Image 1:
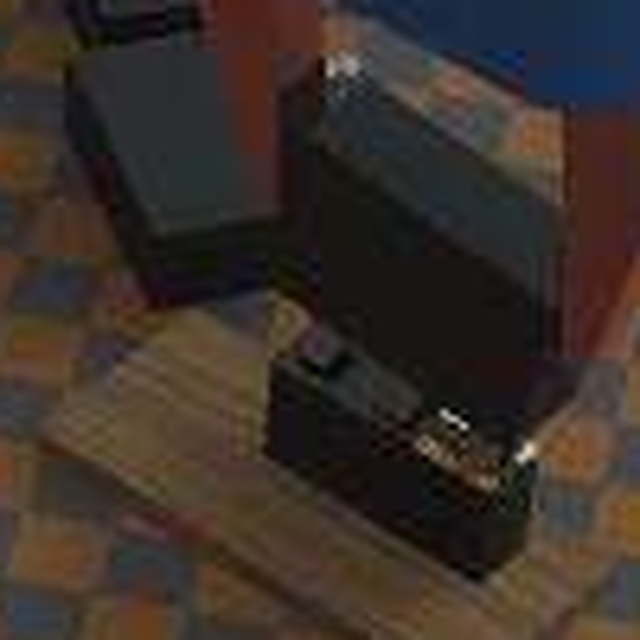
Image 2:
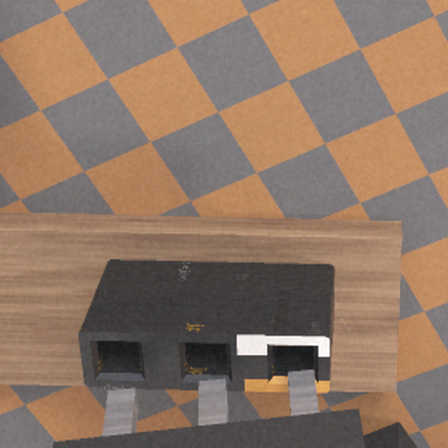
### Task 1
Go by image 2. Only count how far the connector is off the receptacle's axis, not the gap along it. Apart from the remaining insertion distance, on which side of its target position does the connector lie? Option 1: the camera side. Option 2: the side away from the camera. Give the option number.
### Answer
2
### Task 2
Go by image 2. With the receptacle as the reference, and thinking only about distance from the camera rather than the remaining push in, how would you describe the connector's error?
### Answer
Further from the camera than the target
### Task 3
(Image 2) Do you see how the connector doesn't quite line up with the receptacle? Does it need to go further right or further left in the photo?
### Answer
It needs to go further left.
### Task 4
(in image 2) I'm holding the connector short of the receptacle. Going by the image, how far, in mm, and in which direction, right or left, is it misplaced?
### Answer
1.8 mm, right
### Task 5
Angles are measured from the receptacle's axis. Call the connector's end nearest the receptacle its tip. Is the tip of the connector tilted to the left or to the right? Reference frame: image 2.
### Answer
The tip is tilted to the left.
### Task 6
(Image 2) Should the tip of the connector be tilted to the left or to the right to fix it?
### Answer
The tip should be tilted to the right.
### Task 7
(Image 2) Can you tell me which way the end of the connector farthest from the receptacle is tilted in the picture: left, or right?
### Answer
Right
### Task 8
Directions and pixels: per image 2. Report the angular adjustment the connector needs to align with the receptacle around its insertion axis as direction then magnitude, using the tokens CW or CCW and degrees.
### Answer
CW 2
